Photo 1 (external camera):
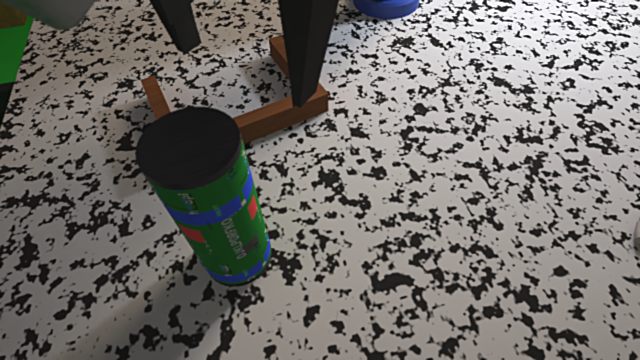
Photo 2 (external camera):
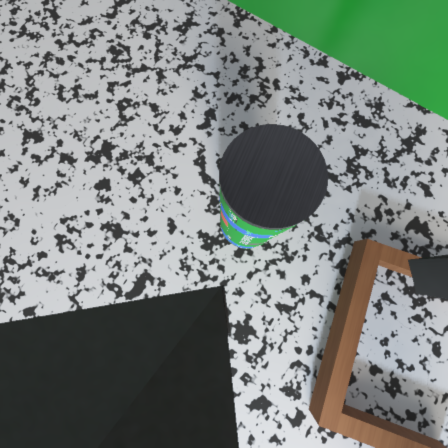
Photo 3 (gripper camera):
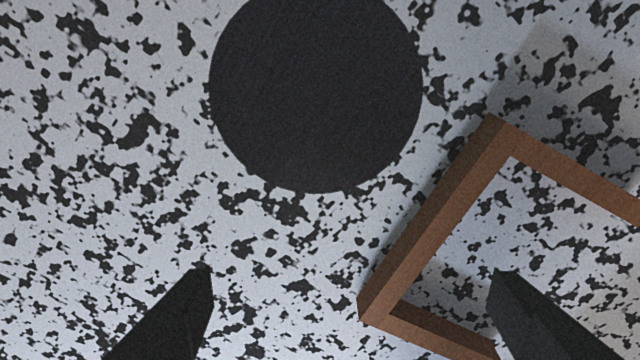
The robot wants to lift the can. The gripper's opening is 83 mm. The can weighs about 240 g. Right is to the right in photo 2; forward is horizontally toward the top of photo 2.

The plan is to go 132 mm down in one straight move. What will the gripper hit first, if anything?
The can
